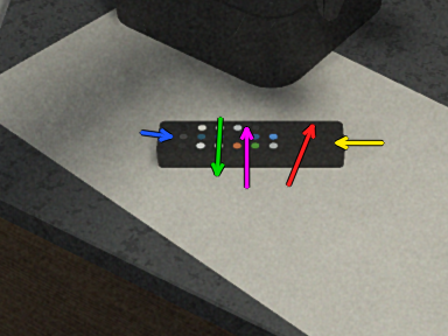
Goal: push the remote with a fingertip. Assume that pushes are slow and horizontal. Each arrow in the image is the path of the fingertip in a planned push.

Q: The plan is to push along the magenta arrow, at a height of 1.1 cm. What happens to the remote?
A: It slides, and turns clockwise by about 30° (seen from above).
